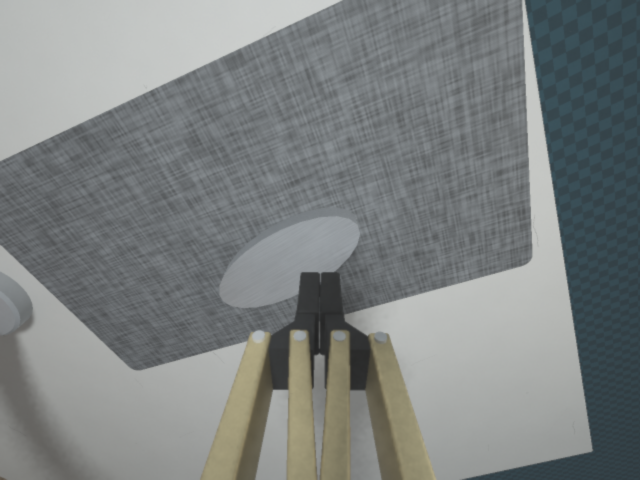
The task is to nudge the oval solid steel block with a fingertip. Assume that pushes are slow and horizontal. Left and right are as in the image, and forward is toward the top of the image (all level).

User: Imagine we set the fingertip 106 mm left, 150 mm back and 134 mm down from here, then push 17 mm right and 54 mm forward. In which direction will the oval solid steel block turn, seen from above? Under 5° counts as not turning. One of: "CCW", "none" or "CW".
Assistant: CW
